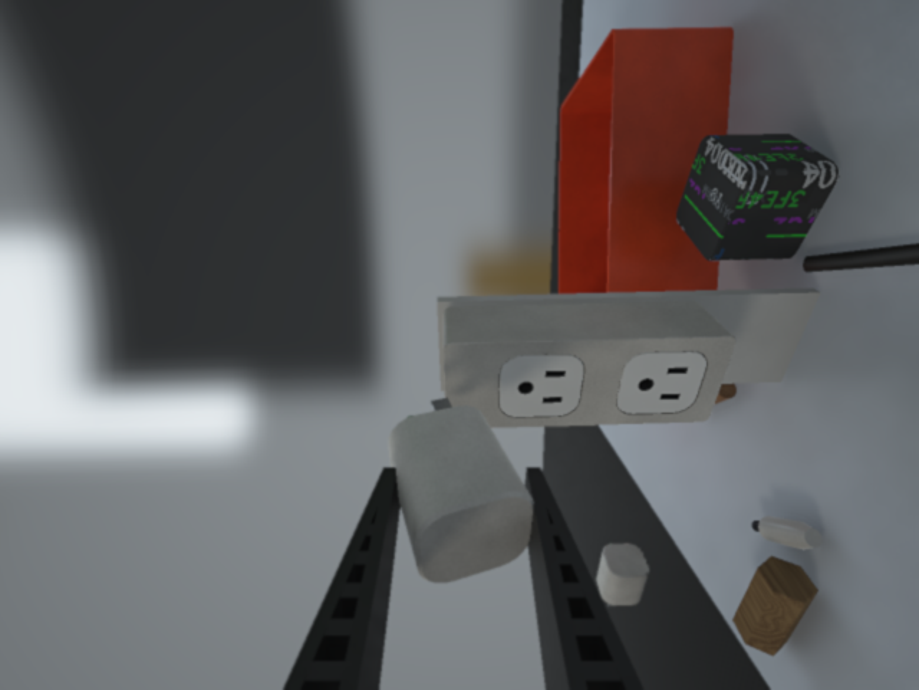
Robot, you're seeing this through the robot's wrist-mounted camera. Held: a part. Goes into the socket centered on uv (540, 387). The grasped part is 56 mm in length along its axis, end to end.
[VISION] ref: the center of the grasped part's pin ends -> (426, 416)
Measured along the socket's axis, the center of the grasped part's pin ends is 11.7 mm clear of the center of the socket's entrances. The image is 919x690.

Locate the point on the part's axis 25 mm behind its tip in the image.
(445, 462)
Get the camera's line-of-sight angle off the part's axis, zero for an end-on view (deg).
41°
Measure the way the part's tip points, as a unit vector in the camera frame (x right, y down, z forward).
[-0.31, -0.48, 0.82]
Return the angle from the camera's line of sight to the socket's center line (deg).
39°
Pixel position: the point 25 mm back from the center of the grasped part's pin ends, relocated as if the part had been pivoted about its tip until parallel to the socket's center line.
(423, 467)
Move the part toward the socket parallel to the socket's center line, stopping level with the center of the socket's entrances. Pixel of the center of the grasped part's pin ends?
(427, 396)
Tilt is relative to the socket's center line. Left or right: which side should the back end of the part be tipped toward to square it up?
Left
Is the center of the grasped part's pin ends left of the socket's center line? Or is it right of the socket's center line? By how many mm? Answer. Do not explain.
Left, 44.7 mm
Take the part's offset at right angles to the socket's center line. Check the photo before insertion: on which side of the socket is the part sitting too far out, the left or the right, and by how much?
The left, 44.7 mm
